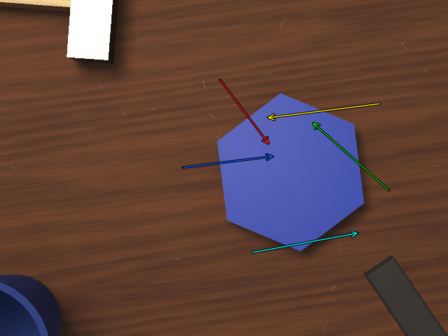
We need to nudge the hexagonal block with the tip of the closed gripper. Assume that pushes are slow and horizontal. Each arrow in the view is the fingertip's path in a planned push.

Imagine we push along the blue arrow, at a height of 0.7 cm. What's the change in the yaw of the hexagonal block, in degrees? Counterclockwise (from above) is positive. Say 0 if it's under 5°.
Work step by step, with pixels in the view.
The push goes from (183, 167) to (272, 156).
In the view, it goes mostly right.
The center of mass is at (289, 171).
The push's line passes above the center of mass.
Pushing right, above the center of mass, turns it clockwise.
Answer: -12
